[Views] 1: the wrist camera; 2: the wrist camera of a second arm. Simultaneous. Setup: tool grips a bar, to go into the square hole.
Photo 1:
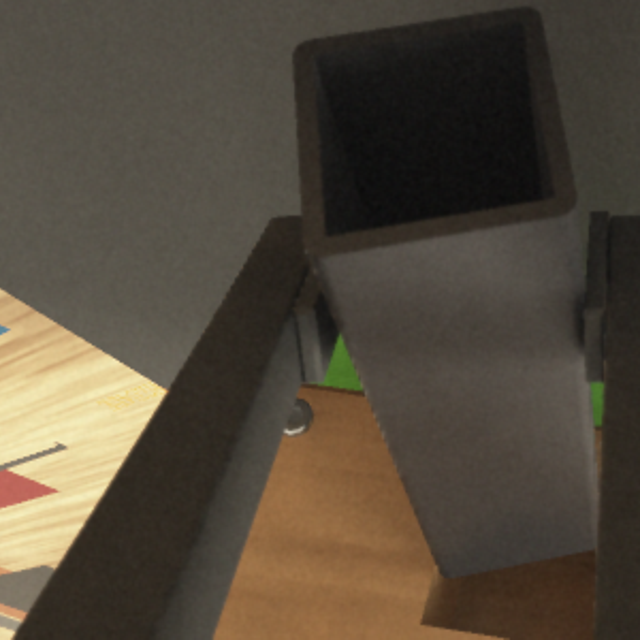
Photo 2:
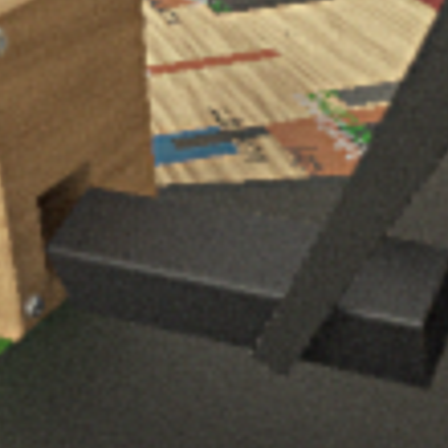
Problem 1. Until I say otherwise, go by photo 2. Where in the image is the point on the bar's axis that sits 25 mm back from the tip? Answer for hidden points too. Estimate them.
(182, 268)

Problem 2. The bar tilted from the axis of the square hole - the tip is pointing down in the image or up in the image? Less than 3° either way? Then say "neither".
neither

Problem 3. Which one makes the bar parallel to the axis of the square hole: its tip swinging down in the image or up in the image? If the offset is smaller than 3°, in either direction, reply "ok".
ok

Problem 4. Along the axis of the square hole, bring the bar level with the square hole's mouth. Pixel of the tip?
(81, 247)

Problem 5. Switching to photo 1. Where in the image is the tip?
(510, 483)

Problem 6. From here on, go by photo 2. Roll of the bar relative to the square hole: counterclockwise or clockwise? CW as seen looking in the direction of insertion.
Counterclockwise

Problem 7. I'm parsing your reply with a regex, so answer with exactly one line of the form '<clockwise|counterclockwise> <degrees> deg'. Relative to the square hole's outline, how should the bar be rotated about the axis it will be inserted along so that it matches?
clockwise 20.1 deg

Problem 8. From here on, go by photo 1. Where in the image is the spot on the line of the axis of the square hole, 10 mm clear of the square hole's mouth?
(517, 523)

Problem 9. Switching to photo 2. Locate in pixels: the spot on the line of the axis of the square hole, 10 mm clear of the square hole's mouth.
(109, 229)

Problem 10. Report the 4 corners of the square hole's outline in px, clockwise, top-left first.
(36, 197), (89, 159), (98, 244), (48, 285)

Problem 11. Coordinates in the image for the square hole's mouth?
(69, 222)

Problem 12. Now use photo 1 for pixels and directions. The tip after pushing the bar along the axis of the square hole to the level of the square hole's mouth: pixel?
(510, 484)

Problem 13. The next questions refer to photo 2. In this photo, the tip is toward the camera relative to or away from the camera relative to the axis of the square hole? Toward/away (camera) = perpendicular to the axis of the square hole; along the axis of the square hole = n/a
Away

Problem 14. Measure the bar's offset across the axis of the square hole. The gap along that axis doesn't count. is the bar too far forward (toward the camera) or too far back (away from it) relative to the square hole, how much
too far back, 6.8 mm

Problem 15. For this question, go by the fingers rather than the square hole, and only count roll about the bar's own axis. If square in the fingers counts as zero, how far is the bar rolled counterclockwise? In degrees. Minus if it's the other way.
11.3

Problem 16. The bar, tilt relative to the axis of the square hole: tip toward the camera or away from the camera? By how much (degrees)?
0.8° away

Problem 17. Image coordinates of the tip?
(82, 248)

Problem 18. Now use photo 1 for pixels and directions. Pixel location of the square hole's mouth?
(523, 550)

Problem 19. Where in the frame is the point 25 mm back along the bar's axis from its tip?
(492, 404)
